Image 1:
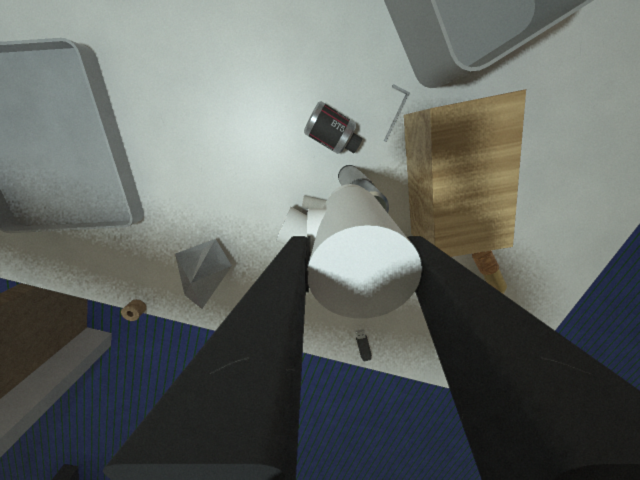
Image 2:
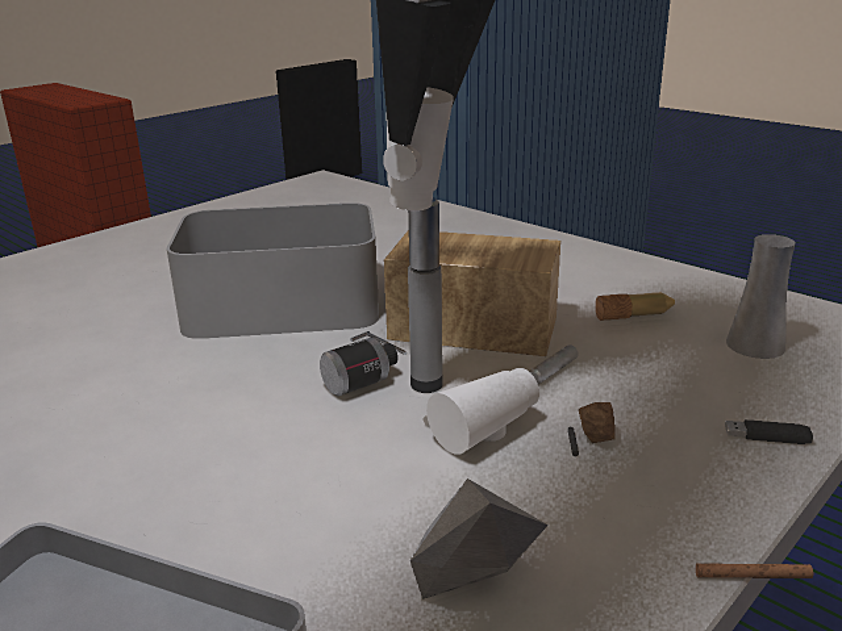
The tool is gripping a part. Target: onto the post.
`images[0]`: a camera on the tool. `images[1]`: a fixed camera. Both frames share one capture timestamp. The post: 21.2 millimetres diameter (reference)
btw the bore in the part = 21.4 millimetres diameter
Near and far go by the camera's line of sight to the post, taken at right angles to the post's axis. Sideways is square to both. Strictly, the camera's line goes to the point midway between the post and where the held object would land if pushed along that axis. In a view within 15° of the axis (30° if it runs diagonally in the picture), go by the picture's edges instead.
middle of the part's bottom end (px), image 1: (349, 206)
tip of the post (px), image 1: (372, 209)
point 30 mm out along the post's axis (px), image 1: (383, 224)
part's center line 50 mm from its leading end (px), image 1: (357, 247)
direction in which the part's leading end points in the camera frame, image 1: [0.02, -0.47, 0.88]
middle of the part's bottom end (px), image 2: (411, 202)
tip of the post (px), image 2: (423, 199)
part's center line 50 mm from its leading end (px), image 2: (416, 128)
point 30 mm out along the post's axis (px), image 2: (422, 155)
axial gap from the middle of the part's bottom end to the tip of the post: 1.8 mm
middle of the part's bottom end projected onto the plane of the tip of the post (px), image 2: (411, 205)
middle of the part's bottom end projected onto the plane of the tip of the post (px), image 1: (349, 205)

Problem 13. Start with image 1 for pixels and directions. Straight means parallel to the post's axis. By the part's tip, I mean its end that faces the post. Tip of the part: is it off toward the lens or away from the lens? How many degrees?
Toward the lens, 5°

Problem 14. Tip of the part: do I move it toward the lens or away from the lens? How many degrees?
Away from the lens, 5°

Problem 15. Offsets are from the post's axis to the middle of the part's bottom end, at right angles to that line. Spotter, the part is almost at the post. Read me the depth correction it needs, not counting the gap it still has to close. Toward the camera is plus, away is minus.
-9.4 mm

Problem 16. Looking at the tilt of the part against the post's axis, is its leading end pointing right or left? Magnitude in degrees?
right, 5 degrees

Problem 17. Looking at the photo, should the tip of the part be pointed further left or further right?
It should be pointed further left.

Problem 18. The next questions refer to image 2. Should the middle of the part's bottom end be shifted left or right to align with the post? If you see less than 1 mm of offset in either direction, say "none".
right

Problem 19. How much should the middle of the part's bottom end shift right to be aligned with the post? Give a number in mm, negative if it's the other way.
8.4
